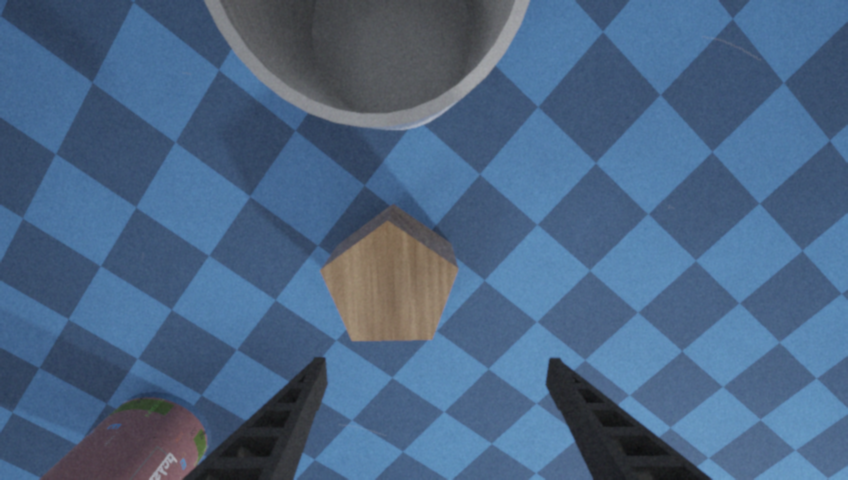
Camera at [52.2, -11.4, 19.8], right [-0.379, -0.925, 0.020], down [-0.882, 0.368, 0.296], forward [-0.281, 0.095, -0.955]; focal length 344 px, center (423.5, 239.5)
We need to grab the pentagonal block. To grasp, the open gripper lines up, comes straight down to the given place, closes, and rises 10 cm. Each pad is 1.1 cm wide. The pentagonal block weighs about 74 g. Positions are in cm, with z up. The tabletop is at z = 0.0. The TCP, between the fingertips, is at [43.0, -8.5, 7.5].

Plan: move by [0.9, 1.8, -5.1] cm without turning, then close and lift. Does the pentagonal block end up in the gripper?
Yes.
